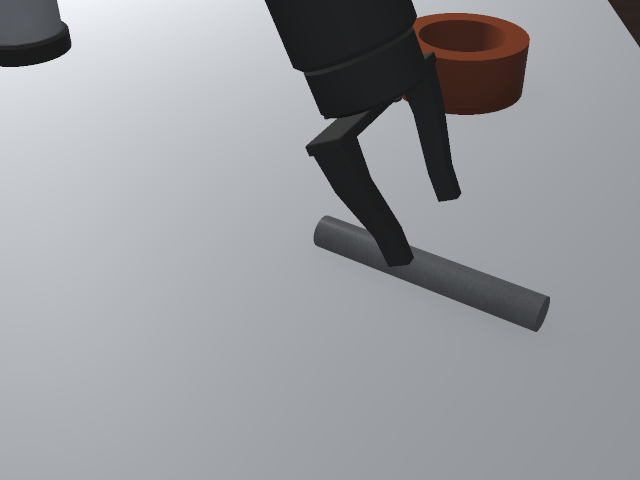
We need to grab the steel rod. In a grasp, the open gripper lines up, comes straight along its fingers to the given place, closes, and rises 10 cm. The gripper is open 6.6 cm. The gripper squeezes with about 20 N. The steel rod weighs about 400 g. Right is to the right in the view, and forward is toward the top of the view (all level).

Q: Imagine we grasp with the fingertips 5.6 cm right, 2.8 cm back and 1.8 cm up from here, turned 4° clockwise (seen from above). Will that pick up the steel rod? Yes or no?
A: No
